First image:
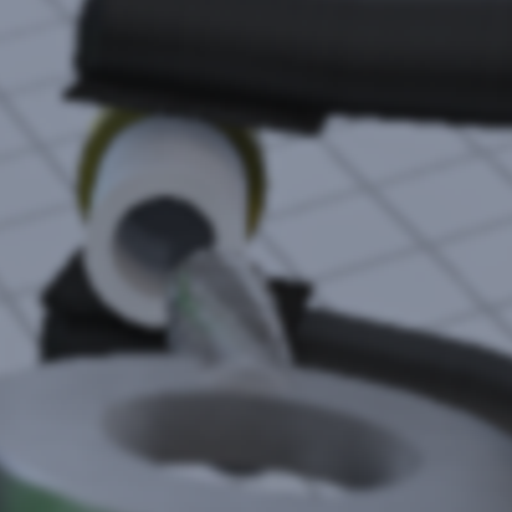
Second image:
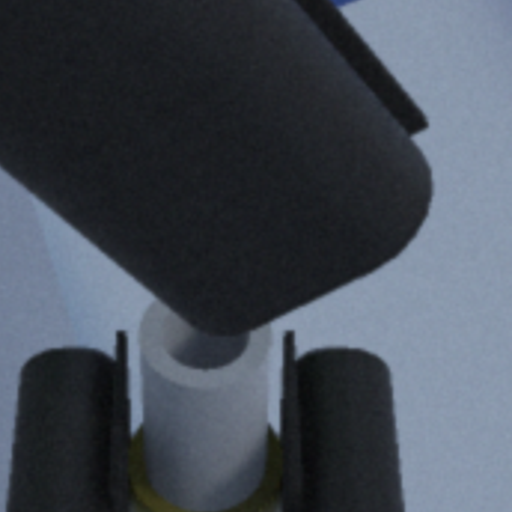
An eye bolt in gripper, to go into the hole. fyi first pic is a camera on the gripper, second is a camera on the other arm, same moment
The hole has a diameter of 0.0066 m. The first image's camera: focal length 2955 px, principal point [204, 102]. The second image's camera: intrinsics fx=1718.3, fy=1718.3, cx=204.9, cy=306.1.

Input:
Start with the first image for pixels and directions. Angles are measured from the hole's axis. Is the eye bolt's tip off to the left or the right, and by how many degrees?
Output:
The left, 3°

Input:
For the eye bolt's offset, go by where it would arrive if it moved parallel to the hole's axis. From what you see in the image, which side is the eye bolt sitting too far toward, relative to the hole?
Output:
The right

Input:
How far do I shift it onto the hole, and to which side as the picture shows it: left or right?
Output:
3.4 mm to the left

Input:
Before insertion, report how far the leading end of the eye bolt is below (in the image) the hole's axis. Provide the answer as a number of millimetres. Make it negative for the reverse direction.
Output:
-1.0

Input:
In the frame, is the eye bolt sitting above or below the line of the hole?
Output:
Above

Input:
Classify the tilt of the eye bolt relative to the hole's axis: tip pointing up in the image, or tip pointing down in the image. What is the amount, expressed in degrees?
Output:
0°
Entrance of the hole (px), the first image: [164, 247]
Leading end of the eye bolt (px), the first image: [217, 298]
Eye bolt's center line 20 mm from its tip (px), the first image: [239, 402]
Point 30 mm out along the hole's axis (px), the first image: [148, 386]
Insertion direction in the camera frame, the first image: [0.01, -0.18, 0.98]
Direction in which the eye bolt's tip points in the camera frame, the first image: [-0.05, -0.18, 0.98]
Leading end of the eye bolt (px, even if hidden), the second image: [227, 223]
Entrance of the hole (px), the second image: [205, 333]
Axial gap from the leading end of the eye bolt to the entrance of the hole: 16.3 mm
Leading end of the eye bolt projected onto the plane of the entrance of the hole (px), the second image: [225, 369]
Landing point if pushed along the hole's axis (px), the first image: [220, 231]

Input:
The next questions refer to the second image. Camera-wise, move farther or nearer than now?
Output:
Farther

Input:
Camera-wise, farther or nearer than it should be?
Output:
Nearer
